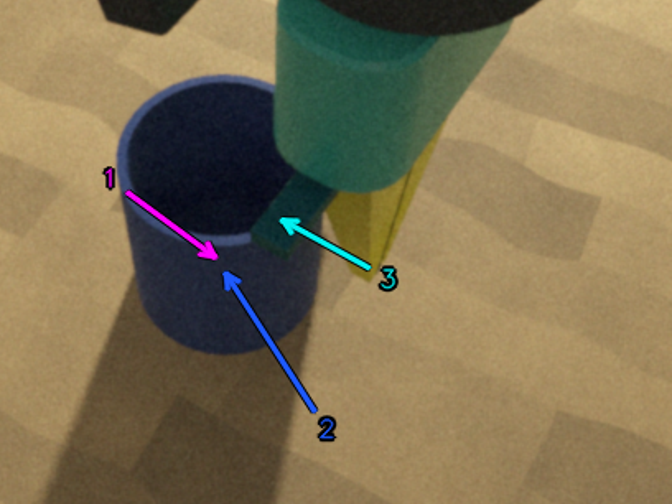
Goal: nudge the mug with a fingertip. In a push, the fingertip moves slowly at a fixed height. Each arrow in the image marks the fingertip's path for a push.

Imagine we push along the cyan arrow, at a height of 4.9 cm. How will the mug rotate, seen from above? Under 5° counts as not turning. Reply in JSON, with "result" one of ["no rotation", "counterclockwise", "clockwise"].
{"result": "no rotation"}
